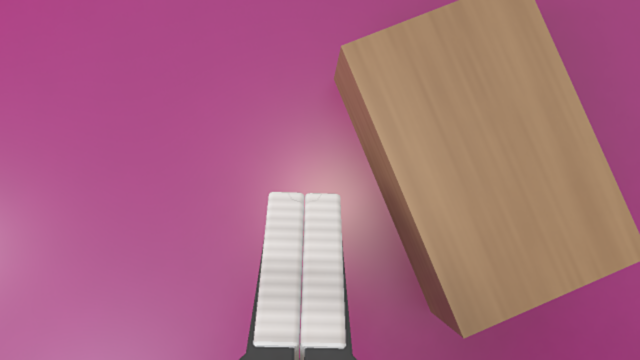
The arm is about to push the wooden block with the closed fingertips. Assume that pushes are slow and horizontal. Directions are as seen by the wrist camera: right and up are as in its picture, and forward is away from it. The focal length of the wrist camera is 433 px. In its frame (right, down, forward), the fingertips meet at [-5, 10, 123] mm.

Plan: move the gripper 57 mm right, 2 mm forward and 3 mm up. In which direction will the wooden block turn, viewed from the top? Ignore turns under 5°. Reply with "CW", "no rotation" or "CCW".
CCW

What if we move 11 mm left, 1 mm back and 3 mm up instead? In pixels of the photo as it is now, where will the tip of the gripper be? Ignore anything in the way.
[265, 205]

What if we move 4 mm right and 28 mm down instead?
[318, 314]

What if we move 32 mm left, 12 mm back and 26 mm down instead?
[178, 321]

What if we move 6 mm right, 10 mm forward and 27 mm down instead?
[324, 299]
